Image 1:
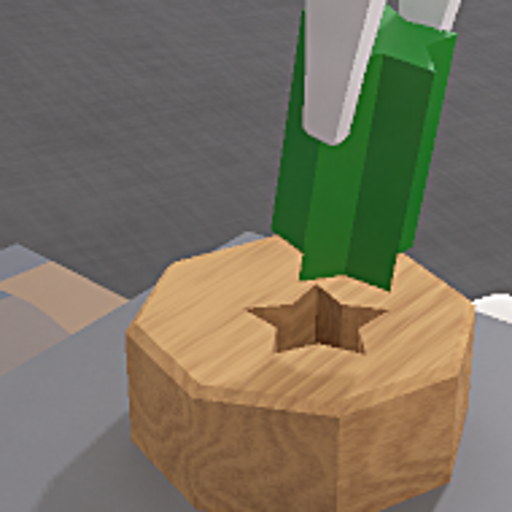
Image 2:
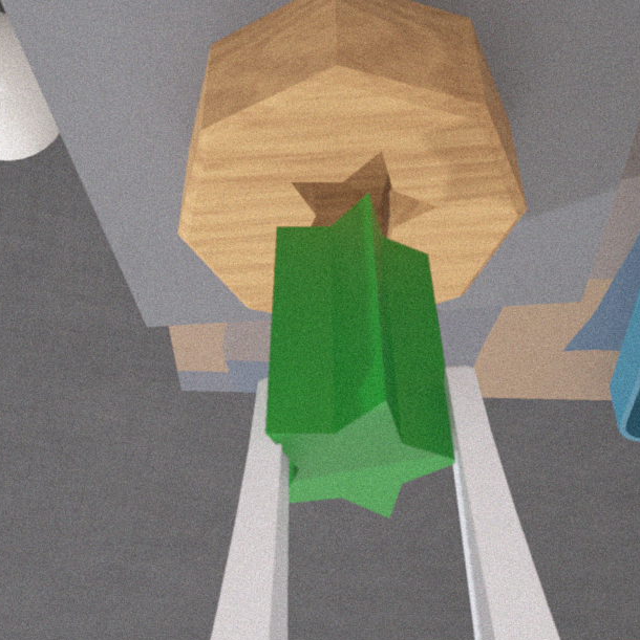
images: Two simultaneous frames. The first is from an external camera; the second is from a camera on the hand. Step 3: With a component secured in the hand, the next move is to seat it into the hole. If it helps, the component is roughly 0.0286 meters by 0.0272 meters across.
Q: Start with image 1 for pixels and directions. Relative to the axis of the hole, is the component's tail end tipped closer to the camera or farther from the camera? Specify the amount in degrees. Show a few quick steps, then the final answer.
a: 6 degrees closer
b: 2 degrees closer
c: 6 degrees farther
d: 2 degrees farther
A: If it were straight, the component would be seen about 62° from end-on
It's seen about 56° from end-on
Its tail end leans 62 - 56 = 6° closer to the camera, so its tip points farther from the camera
Answer: a

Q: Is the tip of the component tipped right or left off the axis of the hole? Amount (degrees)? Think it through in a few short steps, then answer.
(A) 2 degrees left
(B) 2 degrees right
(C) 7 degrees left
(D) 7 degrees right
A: Tip at (343, 251)
30 mm back along its center line: (366, 119)
If it were straight, that would be at (346, 110)
The difference has a component of 19.7 px right
At about 5.38 px/mm, that's 19.7 / 5.38 = 3.7 mm
Its tail end leans asin(3.7 / 30) = 7° that way, so its tip points left
Answer: C

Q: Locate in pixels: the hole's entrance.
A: (317, 321)

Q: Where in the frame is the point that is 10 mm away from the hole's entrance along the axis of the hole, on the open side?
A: (318, 278)

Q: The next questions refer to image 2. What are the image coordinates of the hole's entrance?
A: (358, 212)

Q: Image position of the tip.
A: (346, 260)

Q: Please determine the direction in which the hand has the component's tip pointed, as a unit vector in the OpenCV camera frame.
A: [0.02, -0.76, 0.65]

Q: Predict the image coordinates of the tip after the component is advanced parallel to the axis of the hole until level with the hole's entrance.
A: (345, 198)

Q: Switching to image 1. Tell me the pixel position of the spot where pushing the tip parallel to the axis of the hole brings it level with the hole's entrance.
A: (341, 322)

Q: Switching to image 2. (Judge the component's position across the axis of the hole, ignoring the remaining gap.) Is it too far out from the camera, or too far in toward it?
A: Too far in toward the camera, 4.0 mm.

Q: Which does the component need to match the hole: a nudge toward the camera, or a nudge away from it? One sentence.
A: It needs a nudge away from the camera.
